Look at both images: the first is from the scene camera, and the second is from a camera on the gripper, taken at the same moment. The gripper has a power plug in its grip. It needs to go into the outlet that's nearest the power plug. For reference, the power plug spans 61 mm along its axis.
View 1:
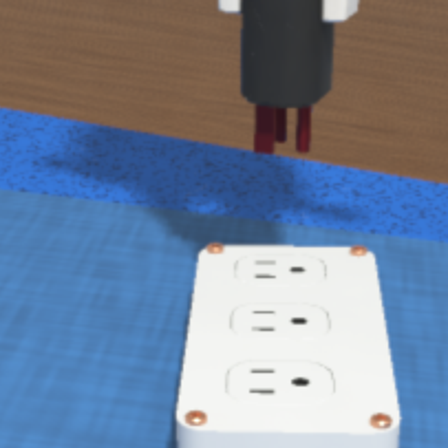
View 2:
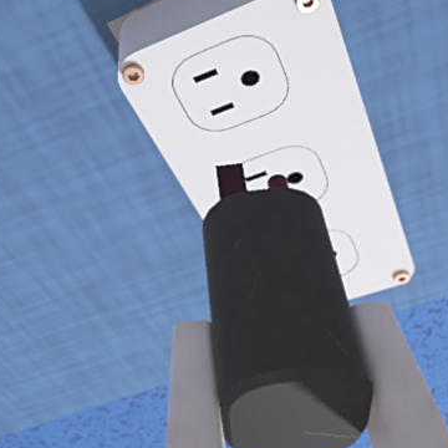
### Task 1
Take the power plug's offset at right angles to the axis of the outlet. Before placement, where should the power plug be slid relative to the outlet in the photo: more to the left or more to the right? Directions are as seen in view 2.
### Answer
It should be slid more to the left.
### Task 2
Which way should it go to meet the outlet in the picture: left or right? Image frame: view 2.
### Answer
Left
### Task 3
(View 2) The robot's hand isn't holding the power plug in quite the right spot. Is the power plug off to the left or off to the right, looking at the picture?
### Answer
It's off to the right.
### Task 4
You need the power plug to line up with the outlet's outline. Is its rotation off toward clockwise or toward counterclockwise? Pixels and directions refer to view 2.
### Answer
It's off toward clockwise.
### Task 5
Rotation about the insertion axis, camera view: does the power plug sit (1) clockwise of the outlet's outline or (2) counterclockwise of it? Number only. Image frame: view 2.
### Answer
1
